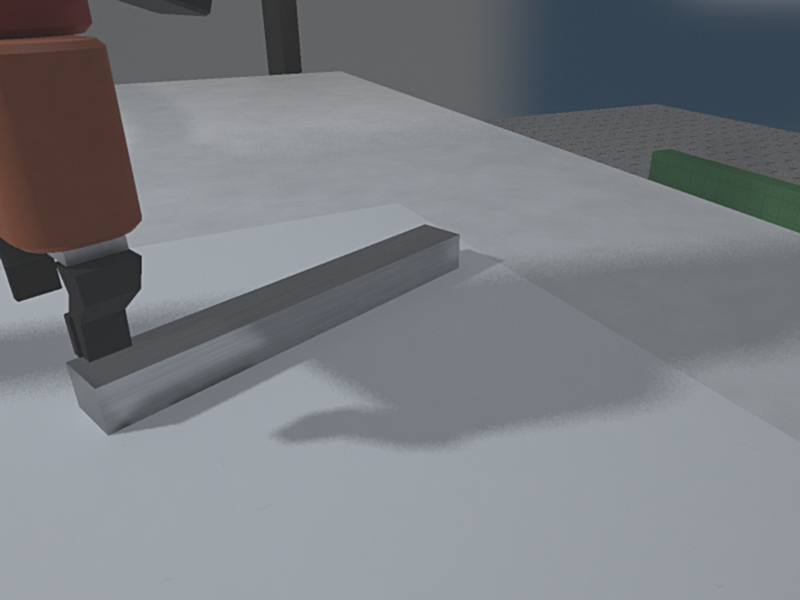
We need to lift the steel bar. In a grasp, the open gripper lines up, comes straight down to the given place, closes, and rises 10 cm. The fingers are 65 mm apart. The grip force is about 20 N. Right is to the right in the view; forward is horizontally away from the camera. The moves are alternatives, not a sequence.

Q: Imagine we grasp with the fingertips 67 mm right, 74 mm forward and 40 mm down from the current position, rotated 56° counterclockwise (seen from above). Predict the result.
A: A finger hits the steel bar on the way in.

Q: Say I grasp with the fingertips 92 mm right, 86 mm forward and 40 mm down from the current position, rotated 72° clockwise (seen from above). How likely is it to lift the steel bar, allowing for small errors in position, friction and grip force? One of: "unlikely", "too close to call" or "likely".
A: unlikely

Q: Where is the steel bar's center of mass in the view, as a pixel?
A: (303, 305)

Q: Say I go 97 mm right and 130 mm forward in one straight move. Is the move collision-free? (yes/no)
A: yes

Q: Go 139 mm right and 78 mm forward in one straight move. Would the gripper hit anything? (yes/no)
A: no
